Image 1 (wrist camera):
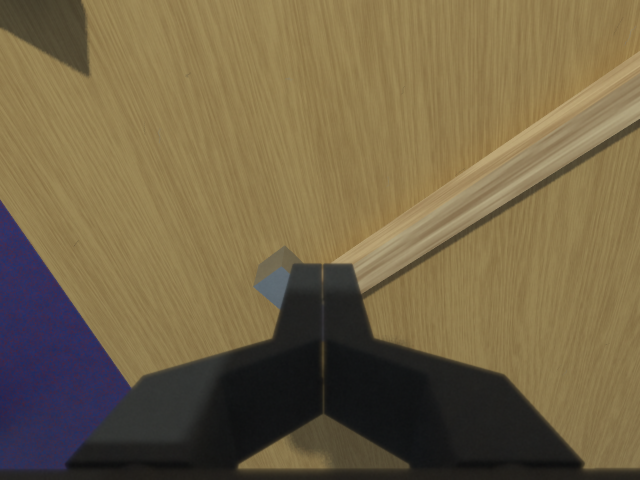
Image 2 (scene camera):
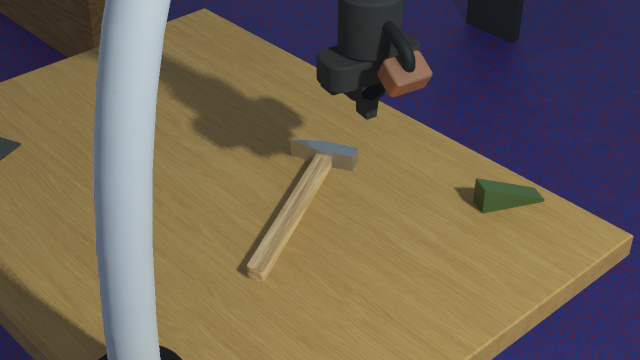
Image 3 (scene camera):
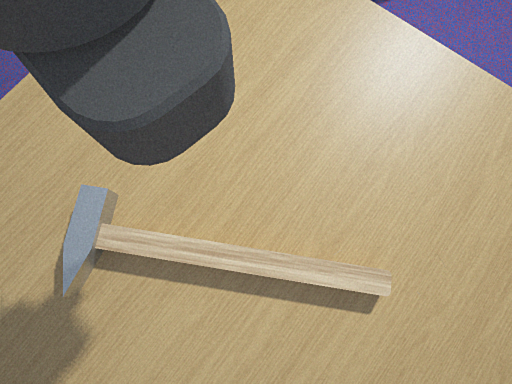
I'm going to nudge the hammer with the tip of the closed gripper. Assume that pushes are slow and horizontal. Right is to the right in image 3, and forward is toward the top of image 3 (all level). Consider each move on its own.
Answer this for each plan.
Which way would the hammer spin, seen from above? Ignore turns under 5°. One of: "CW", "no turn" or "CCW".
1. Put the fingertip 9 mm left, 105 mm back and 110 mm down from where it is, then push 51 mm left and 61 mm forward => CCW
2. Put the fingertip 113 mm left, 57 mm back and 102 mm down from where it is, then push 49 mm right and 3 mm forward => no turn
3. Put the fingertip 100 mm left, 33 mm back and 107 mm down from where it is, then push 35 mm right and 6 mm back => CW
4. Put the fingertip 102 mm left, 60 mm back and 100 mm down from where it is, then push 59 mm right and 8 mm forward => no turn
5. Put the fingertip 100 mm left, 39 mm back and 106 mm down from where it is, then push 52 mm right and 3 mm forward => CW
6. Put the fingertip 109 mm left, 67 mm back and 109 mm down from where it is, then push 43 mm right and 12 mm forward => no turn
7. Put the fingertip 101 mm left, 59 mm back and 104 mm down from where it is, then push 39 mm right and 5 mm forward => no turn
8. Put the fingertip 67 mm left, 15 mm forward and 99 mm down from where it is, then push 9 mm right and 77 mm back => CCW
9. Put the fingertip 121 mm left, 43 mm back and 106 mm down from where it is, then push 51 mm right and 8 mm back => no turn
